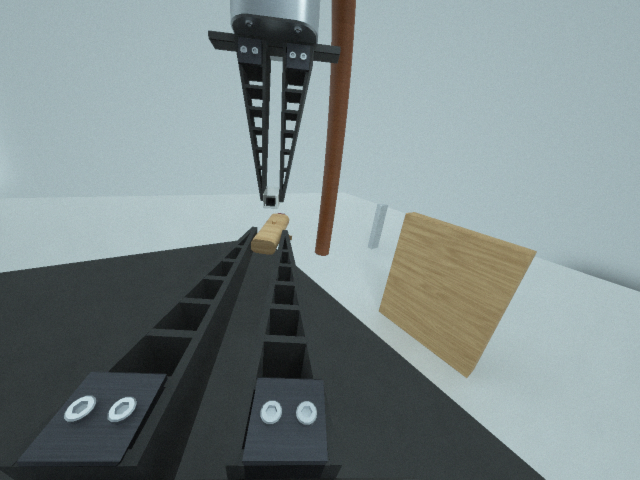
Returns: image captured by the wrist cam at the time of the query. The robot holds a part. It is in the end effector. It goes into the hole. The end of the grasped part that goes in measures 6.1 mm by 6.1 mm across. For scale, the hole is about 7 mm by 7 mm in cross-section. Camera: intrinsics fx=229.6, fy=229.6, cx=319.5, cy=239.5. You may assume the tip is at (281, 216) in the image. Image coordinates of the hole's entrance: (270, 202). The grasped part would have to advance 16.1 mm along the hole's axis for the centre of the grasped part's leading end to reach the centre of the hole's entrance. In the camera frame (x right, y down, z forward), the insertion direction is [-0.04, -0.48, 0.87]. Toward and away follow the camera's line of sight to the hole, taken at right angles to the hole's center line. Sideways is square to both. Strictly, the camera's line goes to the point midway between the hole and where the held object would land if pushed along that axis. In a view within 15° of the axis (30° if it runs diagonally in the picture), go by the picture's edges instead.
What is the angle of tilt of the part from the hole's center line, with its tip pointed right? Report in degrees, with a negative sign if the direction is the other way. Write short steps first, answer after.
Tip at (281, 216)
50 mm back along its center line: (265, 243)
If it were straight, that would be at (273, 249)
The difference has a component of 9.5 px left
At about 1.69 px/mm, that's 9.5 / 1.69 = 5.6 mm
Its rear end leans asin(5.6 / 50) = 6° that way, so its tip points right
=> 6

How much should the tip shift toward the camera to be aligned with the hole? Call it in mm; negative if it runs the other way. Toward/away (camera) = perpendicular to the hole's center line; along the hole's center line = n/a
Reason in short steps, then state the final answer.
Tip at (281, 216), hole at (270, 202)
Gap along the axis ≈ 16.1 mm
Pushed straight in, it lands at (283, 209)
Its miss has a component of 2.6 px away from the camera
Scale that way ≈ 1.1 px/mm
Offset = 2.6 / 1.1 = 2.4 mm
=> 2.4

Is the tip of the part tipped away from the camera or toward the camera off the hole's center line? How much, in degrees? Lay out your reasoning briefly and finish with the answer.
Tip at (281, 216)
50 mm back along its center line: (265, 243)
If it were straight, that would be at (273, 249)
The difference has a component of 2.8 px toward the camera
At about 1.42 px/mm, that's 2.8 / 1.42 = 2.0 mm
Its rear end leans asin(2.0 / 50) = 2° that way, so its tip points away from the camera
=> 2° away

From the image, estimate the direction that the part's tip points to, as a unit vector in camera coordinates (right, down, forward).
[0.04, -0.41, 0.91]
